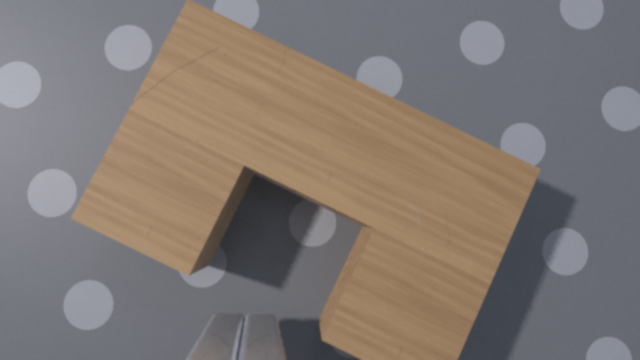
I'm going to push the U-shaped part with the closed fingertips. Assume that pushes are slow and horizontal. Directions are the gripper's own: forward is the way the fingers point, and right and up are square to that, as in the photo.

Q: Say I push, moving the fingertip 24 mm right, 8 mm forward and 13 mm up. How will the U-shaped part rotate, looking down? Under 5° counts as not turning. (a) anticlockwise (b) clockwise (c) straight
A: a
